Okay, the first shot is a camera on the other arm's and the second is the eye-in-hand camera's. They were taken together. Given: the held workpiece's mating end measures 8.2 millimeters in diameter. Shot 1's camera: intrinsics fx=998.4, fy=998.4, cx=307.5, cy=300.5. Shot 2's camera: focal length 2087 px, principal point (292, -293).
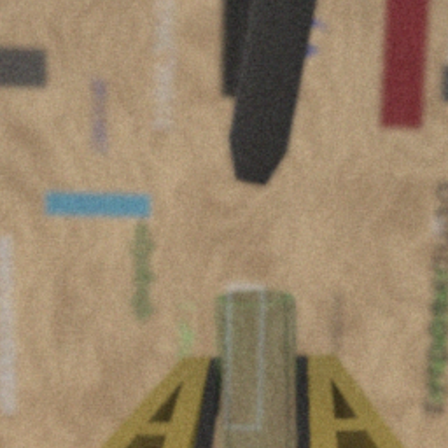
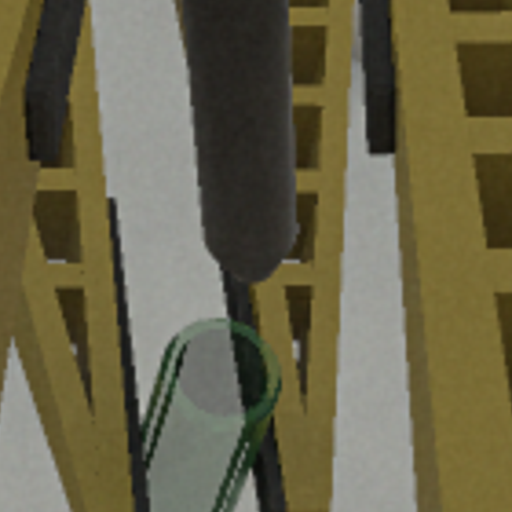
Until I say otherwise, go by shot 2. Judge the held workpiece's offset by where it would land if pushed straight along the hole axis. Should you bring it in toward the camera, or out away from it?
In toward the camera
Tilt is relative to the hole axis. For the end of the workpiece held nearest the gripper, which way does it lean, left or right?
left
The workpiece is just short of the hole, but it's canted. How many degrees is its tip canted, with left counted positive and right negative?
-12°
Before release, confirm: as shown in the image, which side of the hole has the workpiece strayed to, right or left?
Left
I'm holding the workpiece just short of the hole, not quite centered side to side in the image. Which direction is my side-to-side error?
Leftward.
